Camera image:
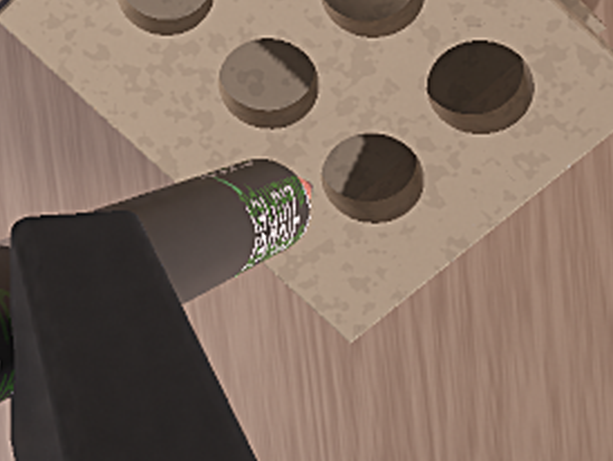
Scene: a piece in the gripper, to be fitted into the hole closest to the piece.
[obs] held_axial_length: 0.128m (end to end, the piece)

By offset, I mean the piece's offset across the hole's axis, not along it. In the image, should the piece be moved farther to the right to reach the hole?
No
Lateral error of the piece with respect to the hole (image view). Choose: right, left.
Right
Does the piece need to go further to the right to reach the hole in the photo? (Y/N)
N
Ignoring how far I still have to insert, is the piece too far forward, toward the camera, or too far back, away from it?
It's too far back.
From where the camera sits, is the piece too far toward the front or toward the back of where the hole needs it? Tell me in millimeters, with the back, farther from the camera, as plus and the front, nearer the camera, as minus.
+1.1 mm
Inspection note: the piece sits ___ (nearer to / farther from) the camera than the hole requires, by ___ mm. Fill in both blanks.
Farther from, 1.1 mm
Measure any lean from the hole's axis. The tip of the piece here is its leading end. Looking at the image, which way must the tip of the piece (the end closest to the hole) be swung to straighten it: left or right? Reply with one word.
left
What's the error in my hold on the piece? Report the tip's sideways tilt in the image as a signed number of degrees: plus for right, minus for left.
15.2°
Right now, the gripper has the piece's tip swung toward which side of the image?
Right
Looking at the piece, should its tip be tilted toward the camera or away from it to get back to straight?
toward
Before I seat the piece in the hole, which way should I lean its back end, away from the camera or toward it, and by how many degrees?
Away from the camera, by 20.6 degrees.
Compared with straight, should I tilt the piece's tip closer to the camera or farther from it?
Closer to the camera.
